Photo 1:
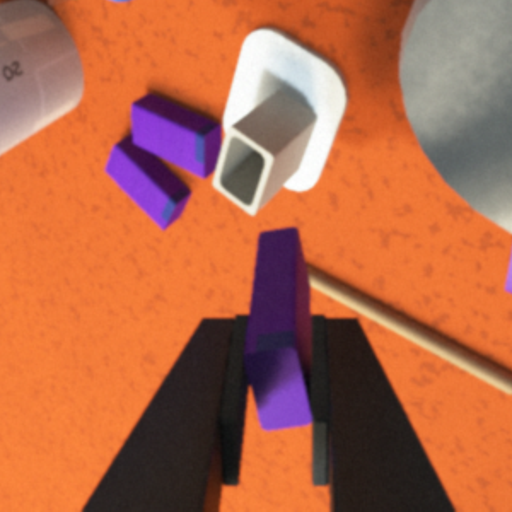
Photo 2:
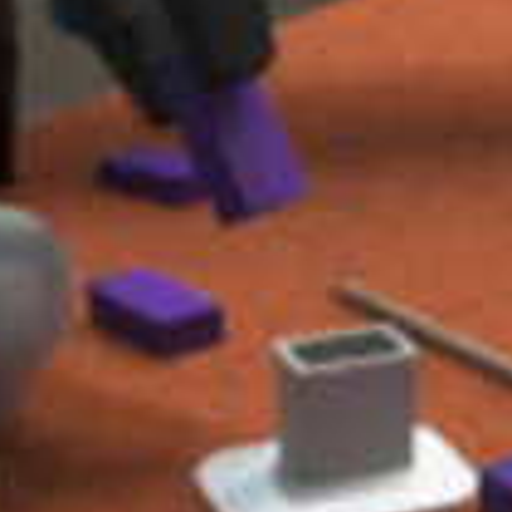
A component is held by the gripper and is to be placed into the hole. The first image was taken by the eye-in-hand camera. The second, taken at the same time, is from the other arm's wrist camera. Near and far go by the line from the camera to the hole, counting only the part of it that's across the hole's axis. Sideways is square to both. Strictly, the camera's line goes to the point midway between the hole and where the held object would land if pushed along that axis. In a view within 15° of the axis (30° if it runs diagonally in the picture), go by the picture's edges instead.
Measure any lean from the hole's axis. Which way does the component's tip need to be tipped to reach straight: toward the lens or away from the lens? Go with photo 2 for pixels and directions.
Away from the lens, by 23.1°.
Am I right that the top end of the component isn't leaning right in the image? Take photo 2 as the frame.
Yes
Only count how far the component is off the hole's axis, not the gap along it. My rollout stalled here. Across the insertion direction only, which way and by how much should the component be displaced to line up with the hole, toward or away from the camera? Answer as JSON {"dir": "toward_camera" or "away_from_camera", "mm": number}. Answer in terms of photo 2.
{"dir": "toward_camera", "mm": 20}
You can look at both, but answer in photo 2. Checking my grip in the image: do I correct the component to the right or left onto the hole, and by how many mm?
Right, 13 mm
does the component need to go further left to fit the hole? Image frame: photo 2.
no
